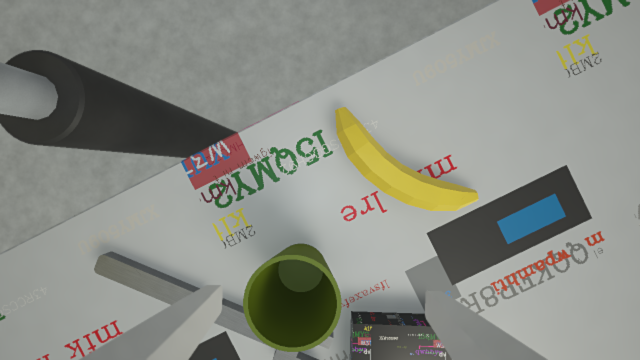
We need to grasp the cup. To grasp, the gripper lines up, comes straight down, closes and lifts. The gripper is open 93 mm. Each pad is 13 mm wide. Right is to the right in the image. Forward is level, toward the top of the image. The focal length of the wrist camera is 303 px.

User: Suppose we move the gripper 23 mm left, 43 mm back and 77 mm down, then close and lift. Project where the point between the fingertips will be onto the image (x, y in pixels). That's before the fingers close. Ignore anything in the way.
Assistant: [291, 313]

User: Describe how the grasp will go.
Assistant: The fingers miss it, and close on air.

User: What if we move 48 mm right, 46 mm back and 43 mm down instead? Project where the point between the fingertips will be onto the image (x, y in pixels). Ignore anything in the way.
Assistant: [403, 345]
